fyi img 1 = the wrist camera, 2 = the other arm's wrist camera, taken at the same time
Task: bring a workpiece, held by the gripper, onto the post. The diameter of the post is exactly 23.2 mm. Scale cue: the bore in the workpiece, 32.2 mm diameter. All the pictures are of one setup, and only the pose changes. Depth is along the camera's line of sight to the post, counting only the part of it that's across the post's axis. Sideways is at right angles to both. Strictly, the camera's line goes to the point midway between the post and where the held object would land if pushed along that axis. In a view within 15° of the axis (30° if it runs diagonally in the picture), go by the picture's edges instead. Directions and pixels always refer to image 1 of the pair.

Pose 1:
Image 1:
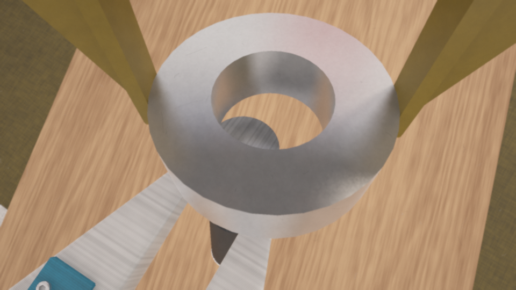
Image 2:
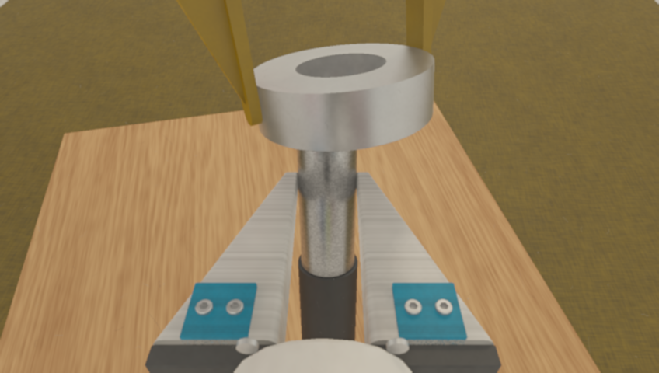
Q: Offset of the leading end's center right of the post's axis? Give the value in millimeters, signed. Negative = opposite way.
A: 7.5
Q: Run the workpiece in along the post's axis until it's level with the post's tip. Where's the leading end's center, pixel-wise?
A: (267, 147)
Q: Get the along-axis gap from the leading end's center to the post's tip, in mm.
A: 8.1 mm

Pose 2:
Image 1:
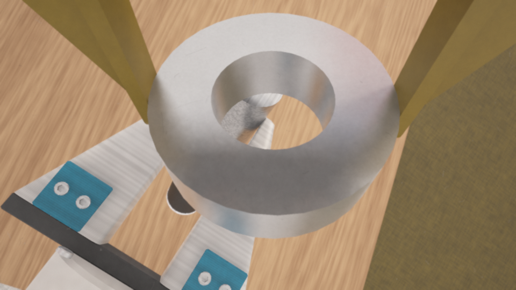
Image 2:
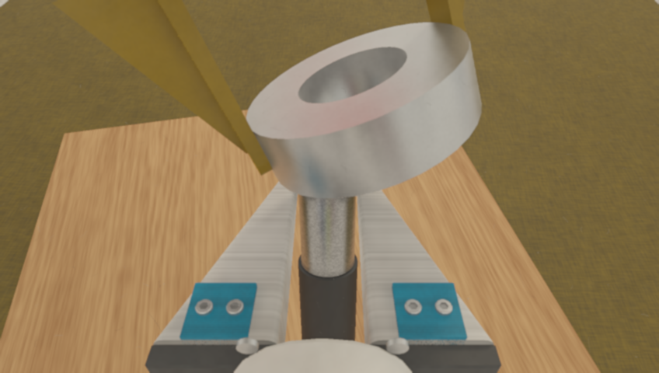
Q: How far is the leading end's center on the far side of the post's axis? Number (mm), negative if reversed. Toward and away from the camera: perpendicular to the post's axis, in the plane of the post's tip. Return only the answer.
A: -26.6
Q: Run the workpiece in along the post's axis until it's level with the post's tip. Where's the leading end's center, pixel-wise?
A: (255, 152)
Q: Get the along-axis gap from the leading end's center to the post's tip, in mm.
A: 13.1 mm
